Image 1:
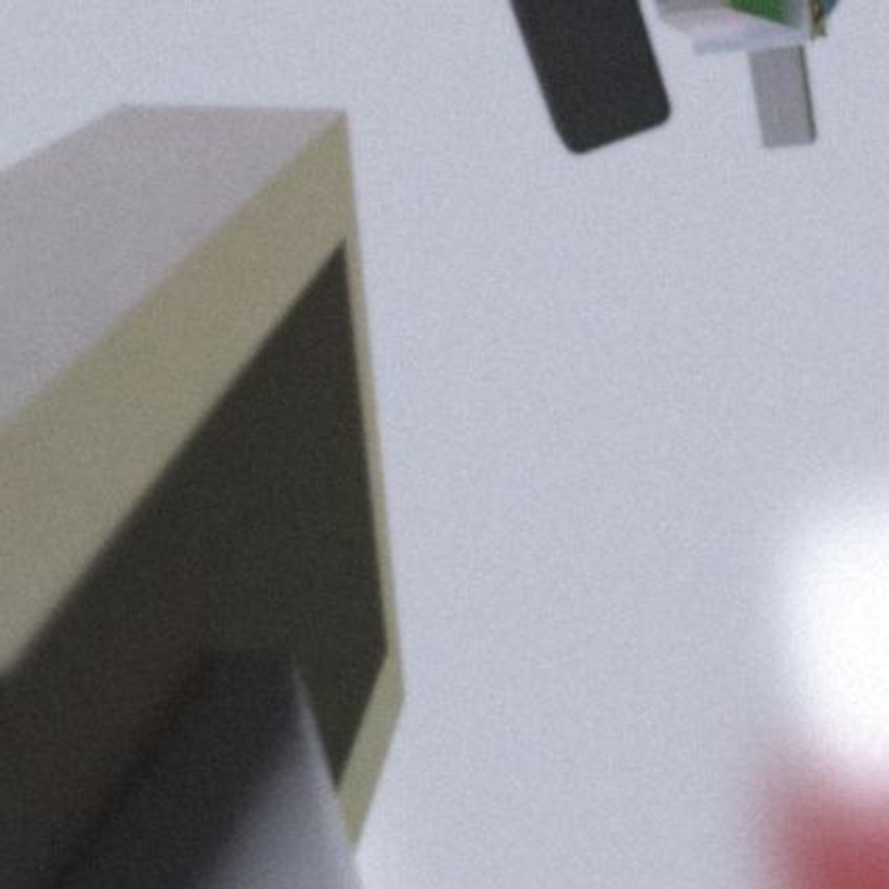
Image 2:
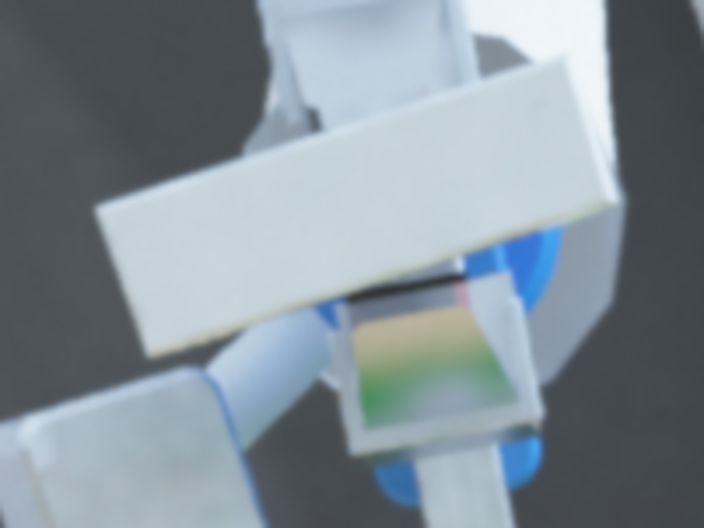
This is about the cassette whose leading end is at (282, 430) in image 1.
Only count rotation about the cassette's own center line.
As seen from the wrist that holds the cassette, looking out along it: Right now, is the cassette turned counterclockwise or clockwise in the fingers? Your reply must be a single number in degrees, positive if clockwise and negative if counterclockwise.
7
